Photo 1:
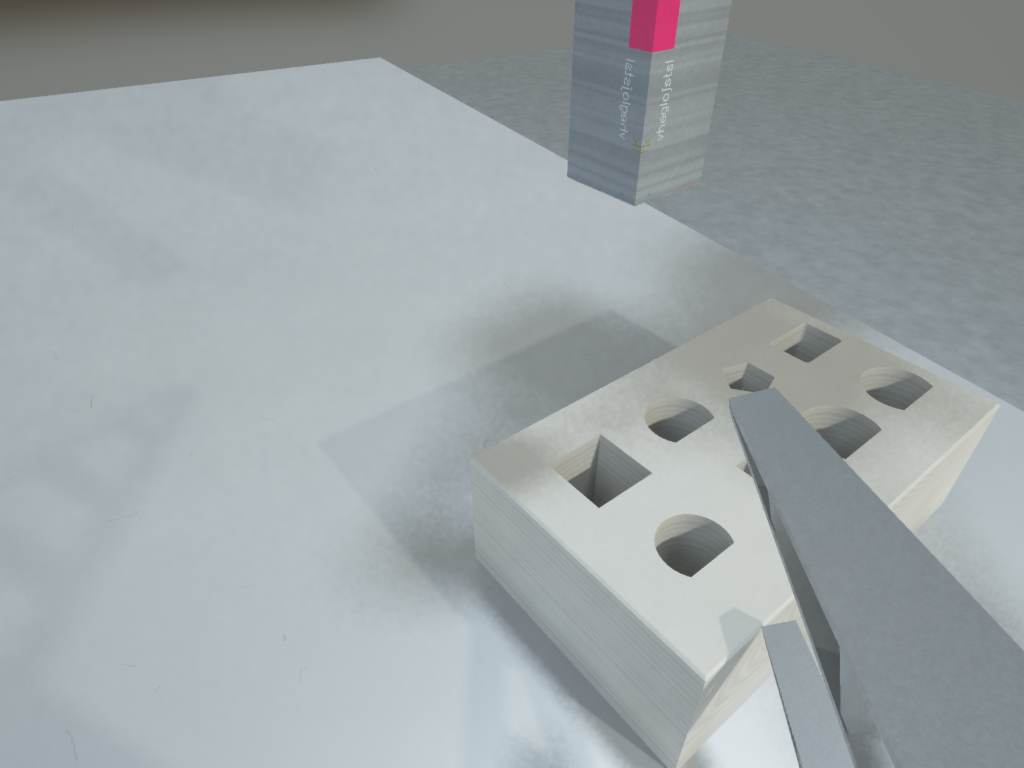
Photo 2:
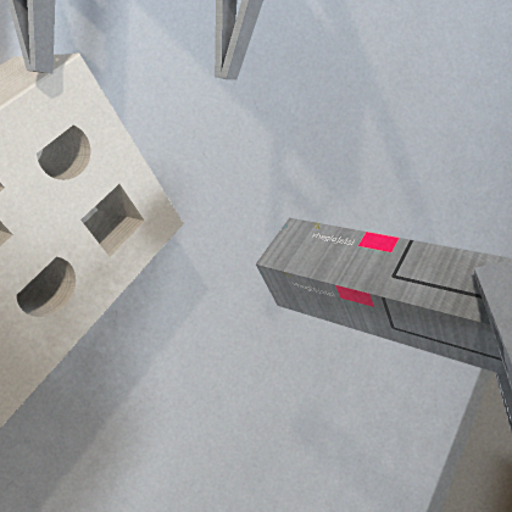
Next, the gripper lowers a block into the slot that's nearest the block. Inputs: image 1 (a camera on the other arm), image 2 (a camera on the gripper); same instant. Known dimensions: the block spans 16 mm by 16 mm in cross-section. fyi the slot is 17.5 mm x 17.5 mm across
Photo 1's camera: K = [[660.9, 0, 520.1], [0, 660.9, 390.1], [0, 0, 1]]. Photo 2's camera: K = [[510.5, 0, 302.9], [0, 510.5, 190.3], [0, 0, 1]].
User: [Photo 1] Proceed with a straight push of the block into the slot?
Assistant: Yes. It's lined up and straight, so slide it straight in.
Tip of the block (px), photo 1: x=632, y=181
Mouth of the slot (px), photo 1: x=599, y=468
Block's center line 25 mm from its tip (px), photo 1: x=651, y=16
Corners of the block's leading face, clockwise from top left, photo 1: x=566, y=178, x=631, y=158, x=699, y=184, x=634, y=207
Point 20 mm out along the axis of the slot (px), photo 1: x=606, y=403
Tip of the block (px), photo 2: x=282, y=261
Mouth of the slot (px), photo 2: x=114, y=220
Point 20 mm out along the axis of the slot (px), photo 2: x=154, y=230
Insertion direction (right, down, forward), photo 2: [-0.82, -0.12, 0.56]
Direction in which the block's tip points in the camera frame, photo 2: [-0.82, -0.12, 0.56]
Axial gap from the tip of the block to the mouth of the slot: 7.0 cm
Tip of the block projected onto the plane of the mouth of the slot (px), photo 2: x=113, y=220
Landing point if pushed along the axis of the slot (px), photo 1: x=601, y=469
